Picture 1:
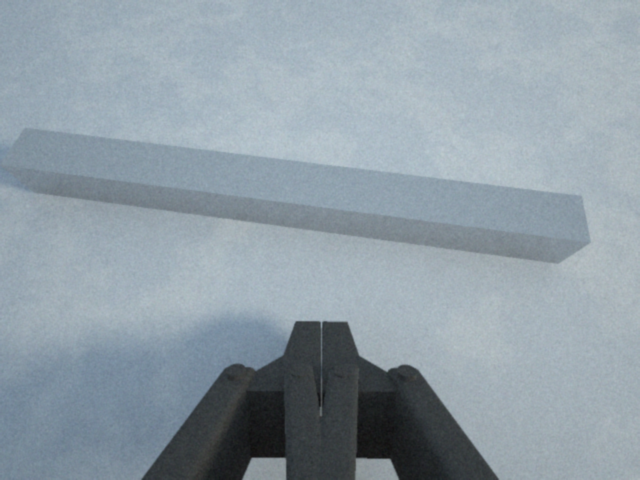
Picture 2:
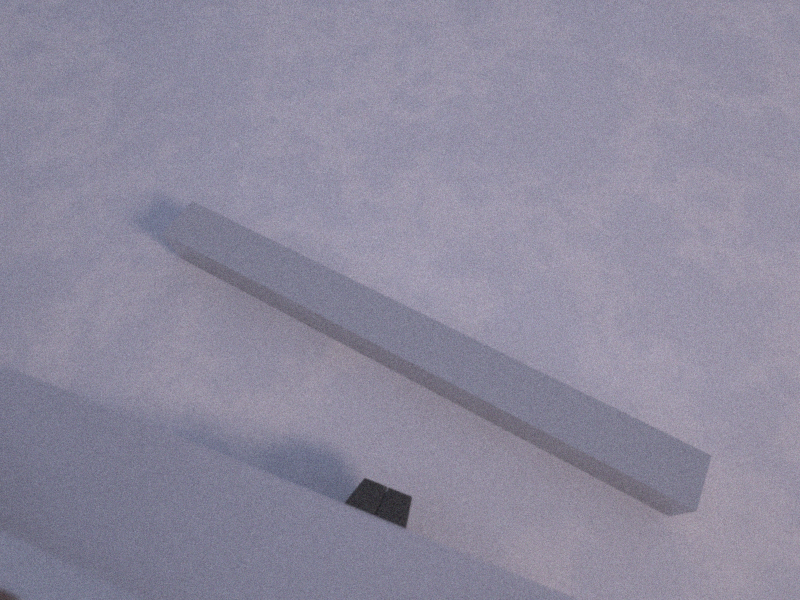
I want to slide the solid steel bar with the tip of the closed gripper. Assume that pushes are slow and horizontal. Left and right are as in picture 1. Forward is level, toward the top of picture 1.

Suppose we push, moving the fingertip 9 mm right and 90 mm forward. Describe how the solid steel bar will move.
It slides, and turns counterclockwise by about 25° (seen from above).
